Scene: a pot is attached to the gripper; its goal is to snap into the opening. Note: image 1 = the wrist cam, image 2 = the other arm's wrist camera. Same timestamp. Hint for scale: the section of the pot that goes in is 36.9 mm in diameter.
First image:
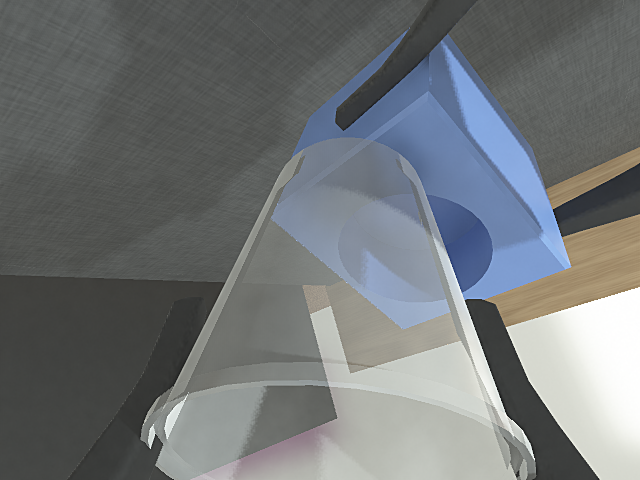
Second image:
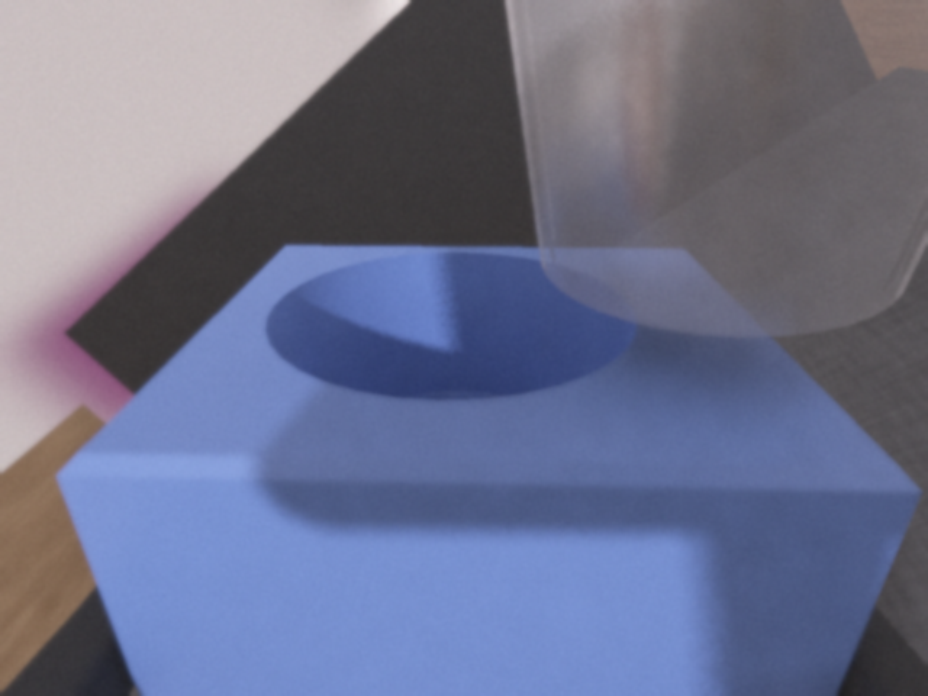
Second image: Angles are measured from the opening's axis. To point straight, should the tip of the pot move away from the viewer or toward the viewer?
toward
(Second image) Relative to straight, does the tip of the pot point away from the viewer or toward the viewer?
away
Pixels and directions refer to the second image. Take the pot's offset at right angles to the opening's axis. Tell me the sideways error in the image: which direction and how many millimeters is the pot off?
Right, 29 mm
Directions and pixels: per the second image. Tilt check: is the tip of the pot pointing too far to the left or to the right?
right
